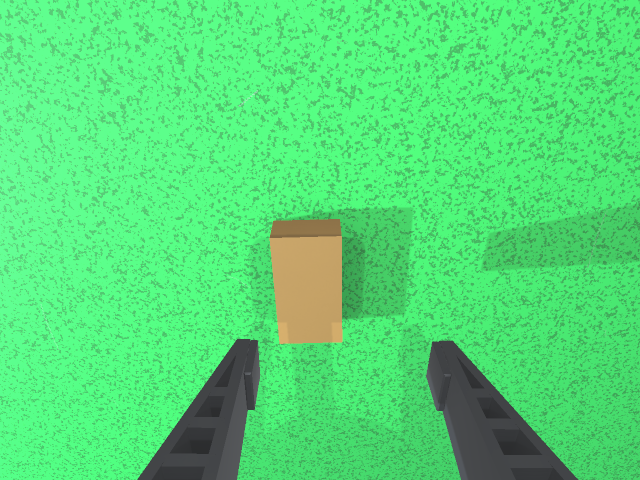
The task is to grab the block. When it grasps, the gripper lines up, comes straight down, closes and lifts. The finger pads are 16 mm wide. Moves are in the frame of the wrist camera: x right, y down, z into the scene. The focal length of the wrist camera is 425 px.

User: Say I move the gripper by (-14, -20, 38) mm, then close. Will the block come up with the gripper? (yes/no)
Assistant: yes
